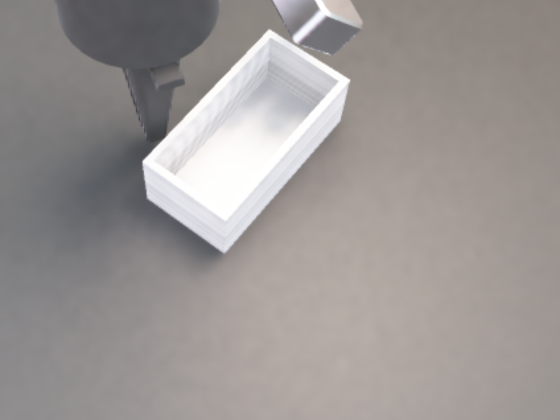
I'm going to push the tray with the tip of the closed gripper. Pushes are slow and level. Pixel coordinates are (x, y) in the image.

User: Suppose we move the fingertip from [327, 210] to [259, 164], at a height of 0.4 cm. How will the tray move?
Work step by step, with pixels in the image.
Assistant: In the image, it goes mostly left.
The center of mass is at [246, 144]. Projected to the push's height, it's at [246, 154].
The push's line passes through the center of mass.
Pushing left, through the center of mass, slides it with almost no turn.
Answer: It slides along with almost no turn.
